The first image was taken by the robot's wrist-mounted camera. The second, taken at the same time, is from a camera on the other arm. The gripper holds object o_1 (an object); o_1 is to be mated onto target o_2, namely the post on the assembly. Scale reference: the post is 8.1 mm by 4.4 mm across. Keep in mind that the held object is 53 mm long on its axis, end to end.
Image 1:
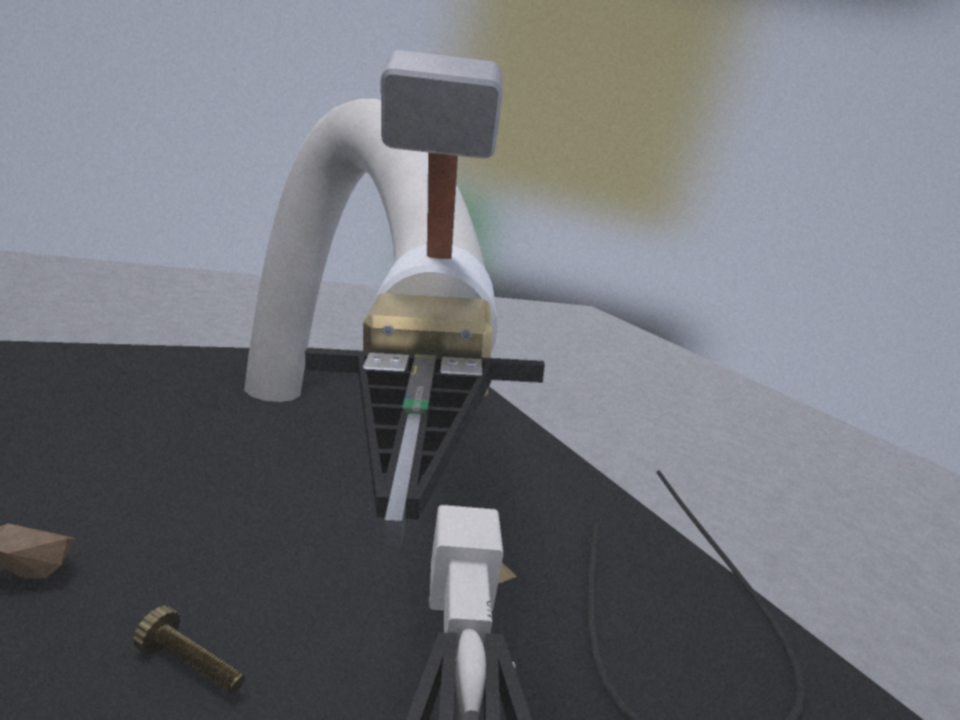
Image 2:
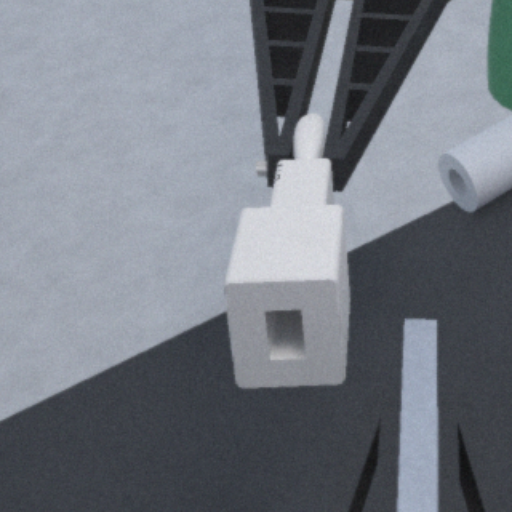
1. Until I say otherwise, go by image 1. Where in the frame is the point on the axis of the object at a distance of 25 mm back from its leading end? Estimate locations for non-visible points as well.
[466, 608]
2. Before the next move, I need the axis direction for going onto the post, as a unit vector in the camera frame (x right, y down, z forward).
[-0.01, -0.38, 0.93]
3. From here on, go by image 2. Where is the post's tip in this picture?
[419, 342]
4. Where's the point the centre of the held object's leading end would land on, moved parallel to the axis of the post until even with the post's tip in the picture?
[285, 337]
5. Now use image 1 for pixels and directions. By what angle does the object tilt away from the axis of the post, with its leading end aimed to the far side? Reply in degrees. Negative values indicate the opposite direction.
0
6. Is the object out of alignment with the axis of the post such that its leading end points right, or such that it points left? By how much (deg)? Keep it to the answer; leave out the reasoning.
2° left
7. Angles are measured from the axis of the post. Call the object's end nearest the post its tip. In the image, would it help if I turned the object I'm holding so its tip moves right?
Yes
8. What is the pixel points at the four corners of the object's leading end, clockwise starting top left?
[438, 504], [498, 509], [488, 568], [430, 564]
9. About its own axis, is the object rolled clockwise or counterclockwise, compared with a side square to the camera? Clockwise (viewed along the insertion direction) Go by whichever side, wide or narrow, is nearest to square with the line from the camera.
clockwise
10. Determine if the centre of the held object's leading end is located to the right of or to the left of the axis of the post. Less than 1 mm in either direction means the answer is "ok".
right
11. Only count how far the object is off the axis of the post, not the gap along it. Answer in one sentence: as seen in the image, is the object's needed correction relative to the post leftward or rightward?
Its needed correction is leftward.
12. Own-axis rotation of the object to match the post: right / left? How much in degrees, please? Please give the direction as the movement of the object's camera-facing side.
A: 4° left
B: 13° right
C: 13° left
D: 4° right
A
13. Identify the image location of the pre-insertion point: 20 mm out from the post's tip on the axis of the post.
[382, 587]
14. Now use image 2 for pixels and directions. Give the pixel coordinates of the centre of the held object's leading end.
[285, 335]
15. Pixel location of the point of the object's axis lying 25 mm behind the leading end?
[301, 221]
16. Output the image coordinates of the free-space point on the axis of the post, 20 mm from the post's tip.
[421, 247]
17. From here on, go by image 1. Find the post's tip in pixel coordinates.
[393, 532]
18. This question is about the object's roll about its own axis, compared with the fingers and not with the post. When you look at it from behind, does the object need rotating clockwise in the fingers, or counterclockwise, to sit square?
counterclockwise
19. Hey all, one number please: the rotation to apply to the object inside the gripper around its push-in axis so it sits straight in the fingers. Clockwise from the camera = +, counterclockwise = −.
-5°
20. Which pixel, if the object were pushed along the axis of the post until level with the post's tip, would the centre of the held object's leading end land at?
[464, 536]
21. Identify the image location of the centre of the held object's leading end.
[464, 537]
